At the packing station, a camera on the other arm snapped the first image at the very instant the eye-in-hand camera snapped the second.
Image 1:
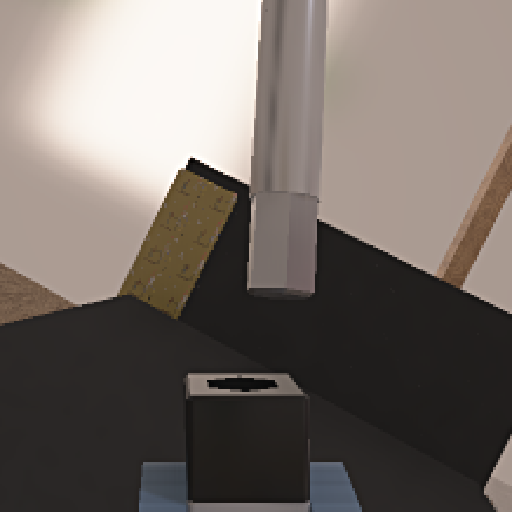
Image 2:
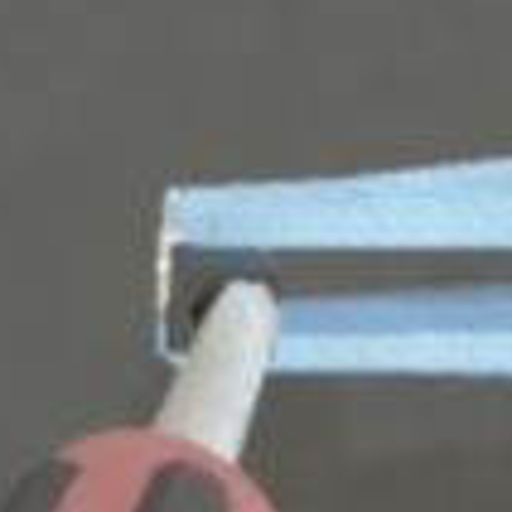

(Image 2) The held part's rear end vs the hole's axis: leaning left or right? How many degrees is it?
Left, 8 degrees
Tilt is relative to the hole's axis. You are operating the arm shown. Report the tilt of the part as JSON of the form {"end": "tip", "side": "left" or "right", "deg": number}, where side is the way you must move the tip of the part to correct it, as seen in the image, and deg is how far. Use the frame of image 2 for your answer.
{"end": "tip", "side": "left", "deg": 8}
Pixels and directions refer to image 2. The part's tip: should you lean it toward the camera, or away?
toward
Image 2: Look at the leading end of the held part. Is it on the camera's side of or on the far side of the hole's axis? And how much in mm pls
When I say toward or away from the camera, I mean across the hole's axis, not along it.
Camera's side, 3.1 mm
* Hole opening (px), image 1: [242, 383]
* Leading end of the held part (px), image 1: [279, 296]
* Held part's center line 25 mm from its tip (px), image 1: [291, 64]
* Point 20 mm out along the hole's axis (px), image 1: [239, 189]
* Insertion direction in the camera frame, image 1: [0.01, 1.00, -0.07]
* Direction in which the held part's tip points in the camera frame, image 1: [-0.08, 0.97, -0.22]
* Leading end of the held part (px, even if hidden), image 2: [246, 310]
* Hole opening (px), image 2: [222, 314]
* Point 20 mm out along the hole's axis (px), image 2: [232, 374]
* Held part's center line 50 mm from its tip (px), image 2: [195, 440]
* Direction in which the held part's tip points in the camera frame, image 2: [0.32, -0.11, 0.94]
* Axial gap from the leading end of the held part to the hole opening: 9.1 mm
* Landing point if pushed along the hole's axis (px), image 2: [241, 285]
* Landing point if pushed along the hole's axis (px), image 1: [280, 387]
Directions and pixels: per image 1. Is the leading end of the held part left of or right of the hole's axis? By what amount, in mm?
Right, 3.9 mm
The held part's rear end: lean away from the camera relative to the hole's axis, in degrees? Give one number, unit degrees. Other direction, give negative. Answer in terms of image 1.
+10
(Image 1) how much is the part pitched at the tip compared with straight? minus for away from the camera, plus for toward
+10°
